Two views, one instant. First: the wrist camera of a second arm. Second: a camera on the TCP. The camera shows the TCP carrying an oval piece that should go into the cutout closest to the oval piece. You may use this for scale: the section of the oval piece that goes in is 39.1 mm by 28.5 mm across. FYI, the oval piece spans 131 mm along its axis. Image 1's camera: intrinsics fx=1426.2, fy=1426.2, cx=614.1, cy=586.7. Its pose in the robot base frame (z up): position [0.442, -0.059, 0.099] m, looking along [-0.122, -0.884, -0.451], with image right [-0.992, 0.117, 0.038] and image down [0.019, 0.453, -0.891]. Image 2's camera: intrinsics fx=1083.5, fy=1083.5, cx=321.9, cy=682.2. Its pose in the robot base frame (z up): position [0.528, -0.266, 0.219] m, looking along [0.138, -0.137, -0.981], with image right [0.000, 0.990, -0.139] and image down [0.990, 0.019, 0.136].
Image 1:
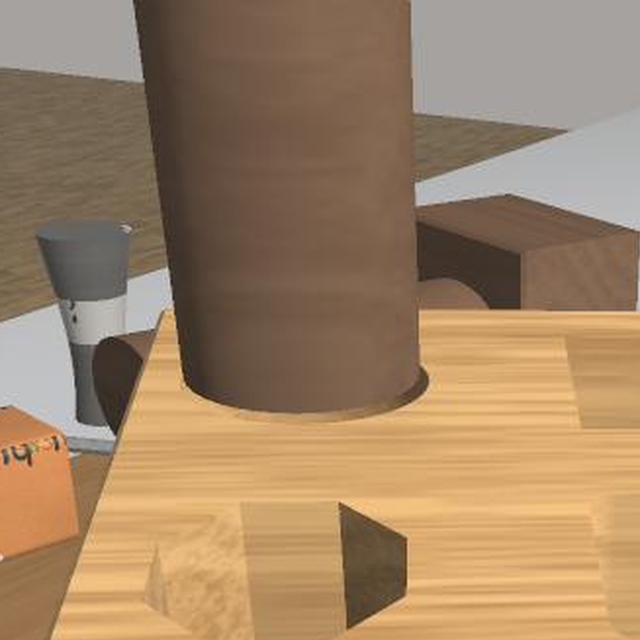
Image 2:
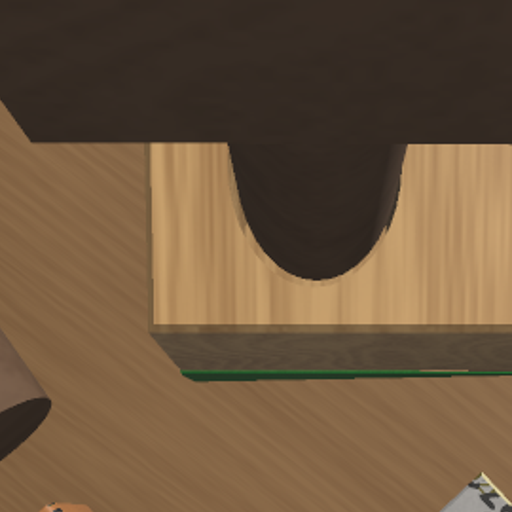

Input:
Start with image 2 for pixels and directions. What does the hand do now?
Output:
It's lined up and straight, so guide it straight in.
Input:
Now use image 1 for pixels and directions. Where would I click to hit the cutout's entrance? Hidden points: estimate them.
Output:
[306, 380]
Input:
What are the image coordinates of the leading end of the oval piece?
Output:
[302, 372]
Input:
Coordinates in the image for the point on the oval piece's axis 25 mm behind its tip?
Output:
[291, 230]
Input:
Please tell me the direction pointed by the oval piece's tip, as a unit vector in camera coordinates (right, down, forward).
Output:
[-0.06, 0.81, 0.58]
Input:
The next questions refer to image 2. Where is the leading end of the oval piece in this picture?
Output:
[316, 164]
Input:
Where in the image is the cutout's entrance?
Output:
[314, 164]
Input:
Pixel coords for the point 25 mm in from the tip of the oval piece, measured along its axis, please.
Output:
[317, 109]
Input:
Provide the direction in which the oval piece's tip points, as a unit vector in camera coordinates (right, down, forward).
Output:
[-0.01, -0.14, 0.99]
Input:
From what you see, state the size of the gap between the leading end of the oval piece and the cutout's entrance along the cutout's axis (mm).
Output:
1.6
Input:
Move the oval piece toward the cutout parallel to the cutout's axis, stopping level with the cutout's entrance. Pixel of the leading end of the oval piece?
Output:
[316, 167]
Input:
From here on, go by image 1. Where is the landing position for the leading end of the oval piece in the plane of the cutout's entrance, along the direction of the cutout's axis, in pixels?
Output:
[303, 381]
